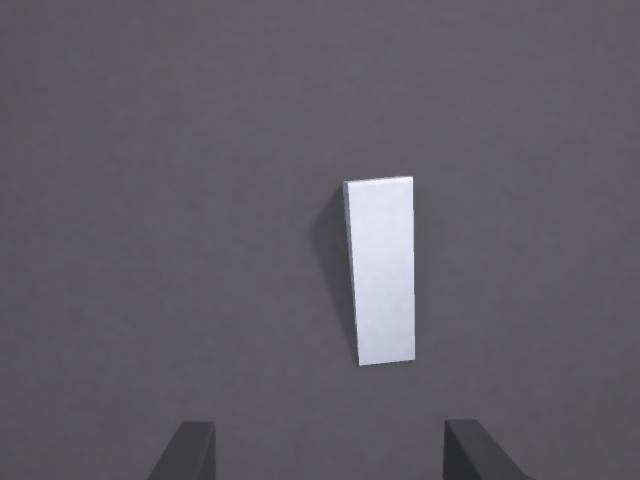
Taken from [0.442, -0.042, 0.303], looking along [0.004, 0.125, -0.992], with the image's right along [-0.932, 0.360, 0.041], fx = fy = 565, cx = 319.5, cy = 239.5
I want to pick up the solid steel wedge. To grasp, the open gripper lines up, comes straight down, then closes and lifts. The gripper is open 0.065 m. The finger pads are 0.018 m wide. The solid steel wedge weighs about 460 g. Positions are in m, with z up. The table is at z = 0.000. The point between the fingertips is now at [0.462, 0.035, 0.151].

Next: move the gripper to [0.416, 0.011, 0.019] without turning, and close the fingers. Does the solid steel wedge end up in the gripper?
Yes

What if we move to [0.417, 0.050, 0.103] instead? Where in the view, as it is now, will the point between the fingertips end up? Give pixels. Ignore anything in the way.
[451, 381]

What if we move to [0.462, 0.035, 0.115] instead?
[324, 400]

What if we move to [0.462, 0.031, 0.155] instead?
[326, 446]
